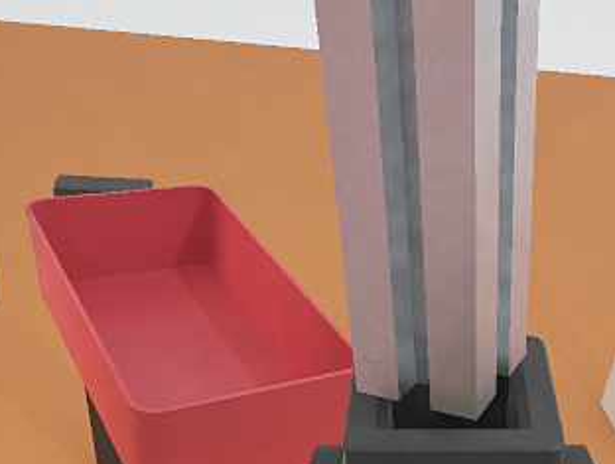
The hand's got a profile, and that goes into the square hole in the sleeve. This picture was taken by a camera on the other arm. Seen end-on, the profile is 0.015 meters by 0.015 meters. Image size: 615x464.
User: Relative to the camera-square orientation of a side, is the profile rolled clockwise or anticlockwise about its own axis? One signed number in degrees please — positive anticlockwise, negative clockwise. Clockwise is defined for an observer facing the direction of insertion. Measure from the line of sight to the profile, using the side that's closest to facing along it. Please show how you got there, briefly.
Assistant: Across its tip, its midline runs from [387, 359] to [502, 385]
Square to the camera, that would run from [380, 374] to [507, 369]
So it's rolled about 26° clockwise
Answer: -26
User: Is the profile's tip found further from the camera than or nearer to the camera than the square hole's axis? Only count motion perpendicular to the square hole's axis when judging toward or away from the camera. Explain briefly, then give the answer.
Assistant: Tip at [443, 372], square hole at [452, 386]
Gap along the axis ≈ 2.4 mm
Pushed straight in, it lands at [443, 389]
Its miss has a component of 3.0 px nearer to the camera
Scale that way ≈ 4.61 px/mm
Offset = 3.0 / 4.61 = 0.7 mm
Answer: Nearer
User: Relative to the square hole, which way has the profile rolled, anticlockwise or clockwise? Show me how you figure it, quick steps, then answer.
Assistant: Across its tip, its midline runs from [387, 359] to [502, 385]
Matched to the square hole, that would run from [380, 374] to [507, 369]
So it's rolled about 26° clockwise
Answer: Clockwise
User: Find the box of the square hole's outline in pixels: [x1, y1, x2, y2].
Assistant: [385, 352, 521, 423]
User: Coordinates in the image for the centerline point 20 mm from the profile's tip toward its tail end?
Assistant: [438, 206]
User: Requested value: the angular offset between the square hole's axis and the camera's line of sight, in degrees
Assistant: 57
